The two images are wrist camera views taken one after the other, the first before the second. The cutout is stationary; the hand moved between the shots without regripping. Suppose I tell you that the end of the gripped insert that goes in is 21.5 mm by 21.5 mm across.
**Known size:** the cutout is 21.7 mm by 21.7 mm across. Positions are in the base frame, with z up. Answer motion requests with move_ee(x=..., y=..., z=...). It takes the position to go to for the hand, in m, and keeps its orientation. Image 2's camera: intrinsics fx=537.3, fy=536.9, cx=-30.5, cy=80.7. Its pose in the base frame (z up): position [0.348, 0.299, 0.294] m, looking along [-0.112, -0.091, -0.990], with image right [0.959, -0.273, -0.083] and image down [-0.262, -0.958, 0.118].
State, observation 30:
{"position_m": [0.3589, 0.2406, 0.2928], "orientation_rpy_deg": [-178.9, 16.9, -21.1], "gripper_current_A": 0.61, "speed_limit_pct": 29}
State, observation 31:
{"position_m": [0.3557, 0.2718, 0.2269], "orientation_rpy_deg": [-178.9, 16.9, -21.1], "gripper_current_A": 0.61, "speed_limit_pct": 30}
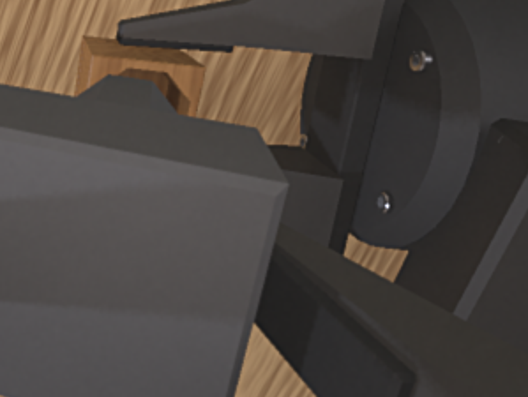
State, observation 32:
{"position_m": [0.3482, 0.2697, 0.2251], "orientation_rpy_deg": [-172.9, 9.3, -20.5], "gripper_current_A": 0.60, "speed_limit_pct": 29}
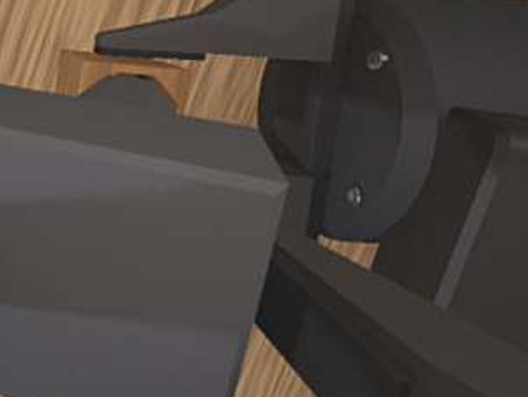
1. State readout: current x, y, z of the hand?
[0.3482, 0.2697, 0.2251]

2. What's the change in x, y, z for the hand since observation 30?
[-0.0107, 0.0291, -0.0677]
